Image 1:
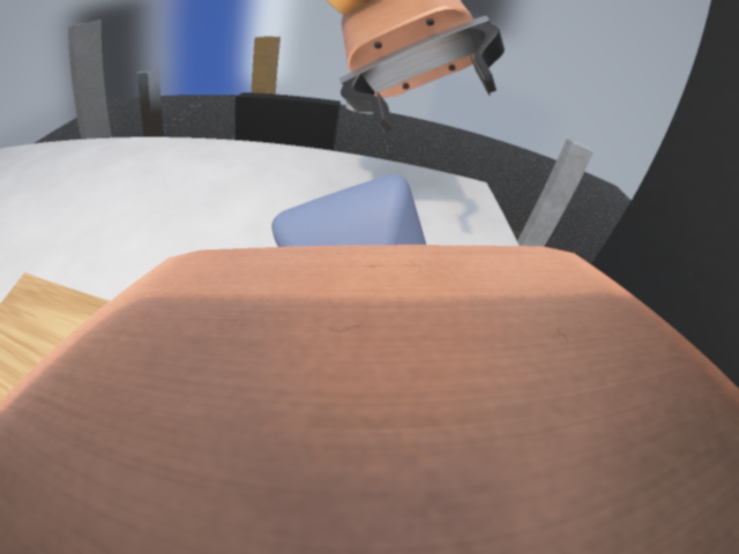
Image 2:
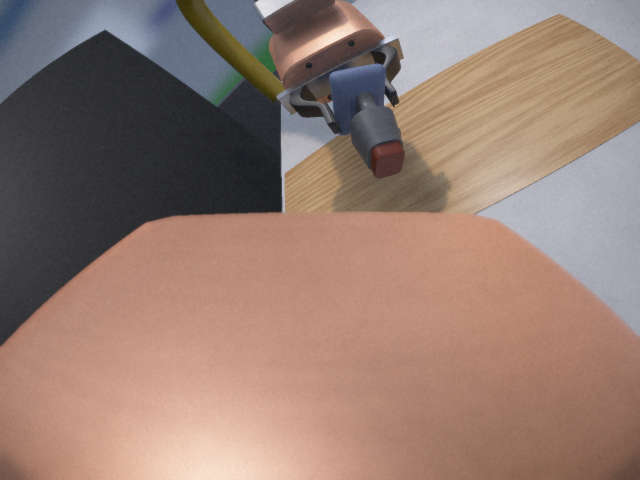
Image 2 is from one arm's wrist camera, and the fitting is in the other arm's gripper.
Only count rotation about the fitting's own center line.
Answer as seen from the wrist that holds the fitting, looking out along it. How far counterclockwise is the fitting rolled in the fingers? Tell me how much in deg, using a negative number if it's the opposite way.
17.9
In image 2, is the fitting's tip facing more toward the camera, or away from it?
Toward
